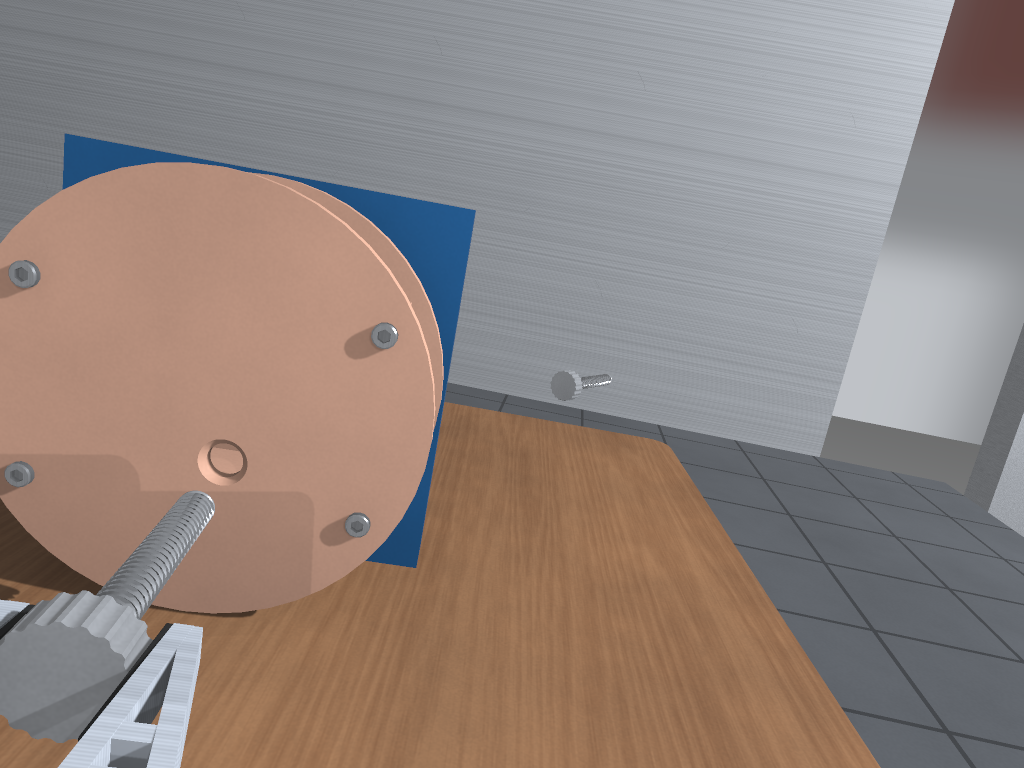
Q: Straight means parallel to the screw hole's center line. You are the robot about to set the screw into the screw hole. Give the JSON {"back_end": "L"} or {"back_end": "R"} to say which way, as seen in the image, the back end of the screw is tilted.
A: {"back_end": "R"}

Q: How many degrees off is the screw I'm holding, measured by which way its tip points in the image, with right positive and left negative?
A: -3°

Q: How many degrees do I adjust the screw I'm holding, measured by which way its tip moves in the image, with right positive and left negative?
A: 3°

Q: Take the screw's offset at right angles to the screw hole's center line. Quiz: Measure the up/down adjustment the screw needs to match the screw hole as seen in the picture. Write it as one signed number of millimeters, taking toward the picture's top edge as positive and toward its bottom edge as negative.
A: +5.5 mm

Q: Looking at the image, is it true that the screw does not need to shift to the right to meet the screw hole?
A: No

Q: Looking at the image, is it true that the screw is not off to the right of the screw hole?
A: Yes

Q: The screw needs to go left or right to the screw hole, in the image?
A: Right
